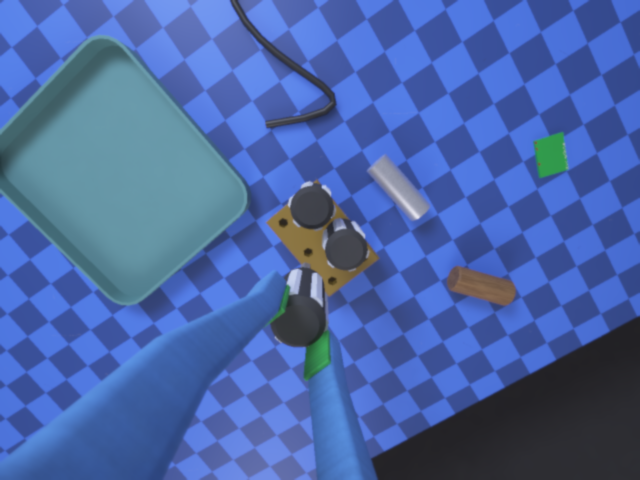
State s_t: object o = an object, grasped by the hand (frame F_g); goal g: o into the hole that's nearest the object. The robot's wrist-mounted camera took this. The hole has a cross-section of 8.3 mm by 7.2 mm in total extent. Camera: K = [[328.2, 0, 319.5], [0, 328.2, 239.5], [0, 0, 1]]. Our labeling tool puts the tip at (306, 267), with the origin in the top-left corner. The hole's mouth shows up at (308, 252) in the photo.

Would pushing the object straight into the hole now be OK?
Yes. It's lined up and straight, so guide it straight in.

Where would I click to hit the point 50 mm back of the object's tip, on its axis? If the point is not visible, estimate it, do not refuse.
(302, 293)

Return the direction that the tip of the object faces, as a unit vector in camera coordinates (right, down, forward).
[0.00, -0.21, 0.98]

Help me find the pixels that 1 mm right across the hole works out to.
1.2

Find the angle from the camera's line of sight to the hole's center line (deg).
14°

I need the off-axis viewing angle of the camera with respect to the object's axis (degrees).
17°

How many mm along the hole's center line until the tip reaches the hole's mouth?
Can't tell exactly when looking along the axis: roughly 26 to 54 mm. A side view would settle it.

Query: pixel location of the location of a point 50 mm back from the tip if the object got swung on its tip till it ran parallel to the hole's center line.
(301, 293)
